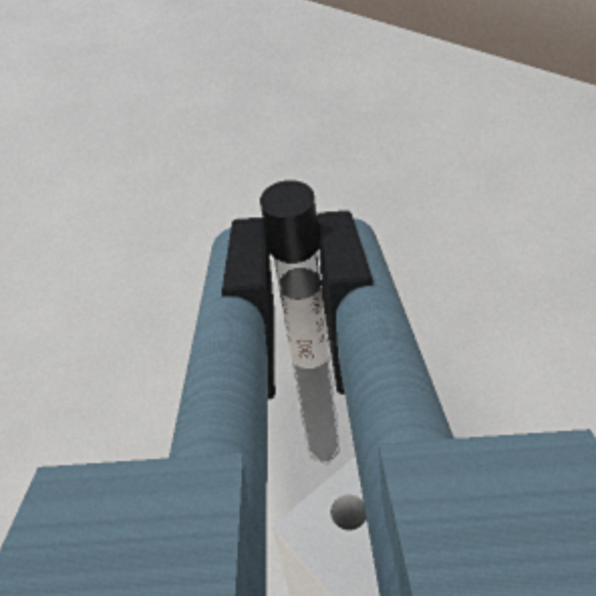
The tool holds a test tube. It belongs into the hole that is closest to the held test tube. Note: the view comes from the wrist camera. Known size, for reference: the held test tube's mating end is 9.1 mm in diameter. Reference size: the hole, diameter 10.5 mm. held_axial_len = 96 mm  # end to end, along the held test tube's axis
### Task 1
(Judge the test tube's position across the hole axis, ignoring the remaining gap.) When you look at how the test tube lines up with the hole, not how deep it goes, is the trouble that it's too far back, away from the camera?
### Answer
Yes

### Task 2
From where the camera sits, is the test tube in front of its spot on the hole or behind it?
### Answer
behind

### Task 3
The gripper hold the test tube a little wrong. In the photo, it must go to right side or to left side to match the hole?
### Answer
Right side

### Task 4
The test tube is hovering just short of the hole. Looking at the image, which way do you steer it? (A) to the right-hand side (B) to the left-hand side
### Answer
A
